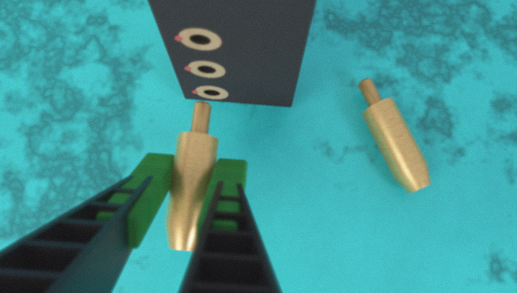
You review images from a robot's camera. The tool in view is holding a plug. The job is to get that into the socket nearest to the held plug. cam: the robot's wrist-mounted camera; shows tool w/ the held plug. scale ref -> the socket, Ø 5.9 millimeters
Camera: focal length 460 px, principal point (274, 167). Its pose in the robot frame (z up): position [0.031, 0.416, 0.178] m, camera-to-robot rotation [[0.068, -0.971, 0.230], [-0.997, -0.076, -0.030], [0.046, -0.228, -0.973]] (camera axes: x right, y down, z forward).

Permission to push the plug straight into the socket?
Yes. It's lined up and straight, so push it straight in.
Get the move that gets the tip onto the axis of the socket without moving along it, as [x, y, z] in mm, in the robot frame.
[0.0, 0.0, 0.1]
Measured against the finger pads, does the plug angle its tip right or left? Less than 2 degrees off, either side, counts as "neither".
neither
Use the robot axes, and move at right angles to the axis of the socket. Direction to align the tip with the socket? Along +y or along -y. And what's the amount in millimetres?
0.0 mm
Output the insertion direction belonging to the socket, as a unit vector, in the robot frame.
[1.00, 0.00, 0.00]
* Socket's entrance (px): (206, 69)
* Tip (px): (203, 103)
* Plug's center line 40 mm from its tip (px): (185, 235)
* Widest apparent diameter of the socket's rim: 19 px
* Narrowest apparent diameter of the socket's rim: 8 px
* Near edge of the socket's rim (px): (207, 65)
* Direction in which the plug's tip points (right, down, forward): [0.09, -0.97, 0.20]
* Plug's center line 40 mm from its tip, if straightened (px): (188, 235)
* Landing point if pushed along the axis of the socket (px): (206, 69)
